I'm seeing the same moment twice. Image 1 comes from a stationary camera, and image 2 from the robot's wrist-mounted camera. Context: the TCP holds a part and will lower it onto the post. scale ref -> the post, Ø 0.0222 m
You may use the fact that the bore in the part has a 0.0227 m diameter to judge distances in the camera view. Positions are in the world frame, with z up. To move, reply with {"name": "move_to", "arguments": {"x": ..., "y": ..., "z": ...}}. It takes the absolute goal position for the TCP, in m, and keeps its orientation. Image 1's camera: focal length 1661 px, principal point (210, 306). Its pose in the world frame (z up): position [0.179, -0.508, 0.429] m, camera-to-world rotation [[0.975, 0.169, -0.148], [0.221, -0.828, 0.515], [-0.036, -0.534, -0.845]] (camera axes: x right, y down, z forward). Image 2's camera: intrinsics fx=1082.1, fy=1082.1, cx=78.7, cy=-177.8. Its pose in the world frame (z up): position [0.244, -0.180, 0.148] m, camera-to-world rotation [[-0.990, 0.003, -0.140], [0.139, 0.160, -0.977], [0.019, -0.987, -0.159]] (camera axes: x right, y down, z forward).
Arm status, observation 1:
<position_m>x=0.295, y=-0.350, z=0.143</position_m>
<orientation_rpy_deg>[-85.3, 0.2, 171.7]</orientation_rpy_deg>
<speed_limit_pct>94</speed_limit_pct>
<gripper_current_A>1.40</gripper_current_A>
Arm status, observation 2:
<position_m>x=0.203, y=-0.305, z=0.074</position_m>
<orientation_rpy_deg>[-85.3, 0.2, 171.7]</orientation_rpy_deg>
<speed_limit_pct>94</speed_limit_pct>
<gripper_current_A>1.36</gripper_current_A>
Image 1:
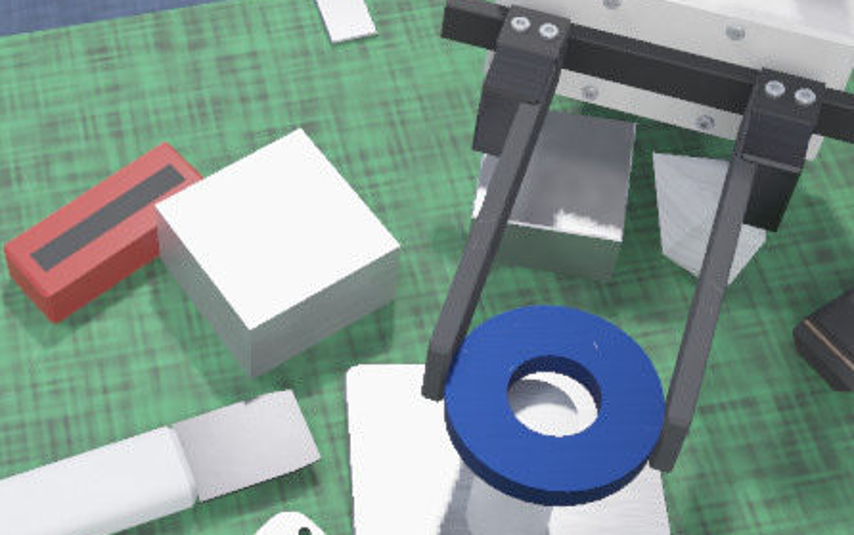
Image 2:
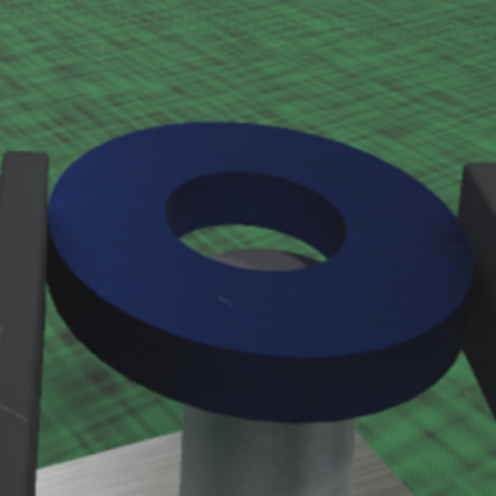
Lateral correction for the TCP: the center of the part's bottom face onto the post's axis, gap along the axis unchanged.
{"name": "move_to", "arguments": {"x": 0.200, "y": -0.306, "z": 0.074}}
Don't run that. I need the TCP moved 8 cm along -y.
{"name": "move_to", "arguments": {"x": 0.203, "y": -0.385, "z": 0.074}}
